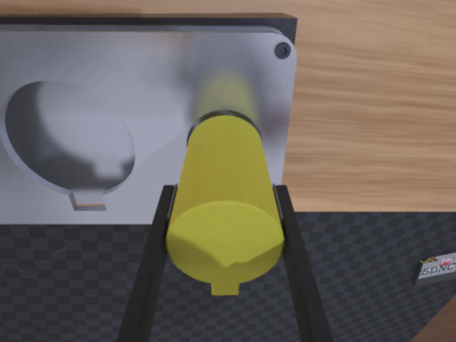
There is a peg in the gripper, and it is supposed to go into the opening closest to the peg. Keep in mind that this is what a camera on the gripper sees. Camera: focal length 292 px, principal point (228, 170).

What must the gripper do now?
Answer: It's lined up and straight, so slide it straight in.
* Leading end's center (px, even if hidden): (225, 149)
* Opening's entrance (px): (224, 146)
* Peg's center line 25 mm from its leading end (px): (225, 185)
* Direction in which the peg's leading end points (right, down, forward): [-0.01, -0.54, 0.84]
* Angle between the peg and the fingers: 0°

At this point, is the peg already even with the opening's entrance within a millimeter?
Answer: No
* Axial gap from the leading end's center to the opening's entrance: 3.2 mm
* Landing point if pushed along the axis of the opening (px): (225, 146)
